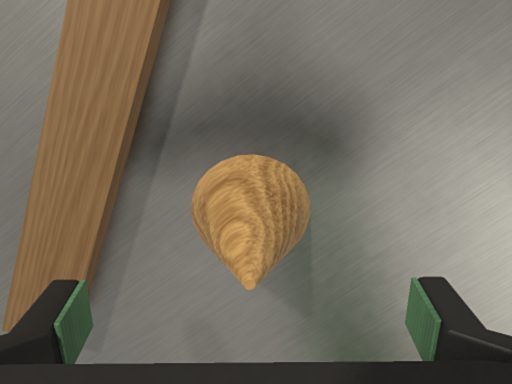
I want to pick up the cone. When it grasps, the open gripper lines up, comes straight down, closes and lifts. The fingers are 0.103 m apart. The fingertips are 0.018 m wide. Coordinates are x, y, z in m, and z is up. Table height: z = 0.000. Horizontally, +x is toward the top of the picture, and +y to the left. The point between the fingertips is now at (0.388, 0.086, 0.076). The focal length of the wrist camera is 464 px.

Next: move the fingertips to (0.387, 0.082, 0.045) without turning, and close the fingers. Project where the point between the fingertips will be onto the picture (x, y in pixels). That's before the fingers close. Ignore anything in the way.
(259, 255)

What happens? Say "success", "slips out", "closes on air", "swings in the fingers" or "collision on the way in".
success
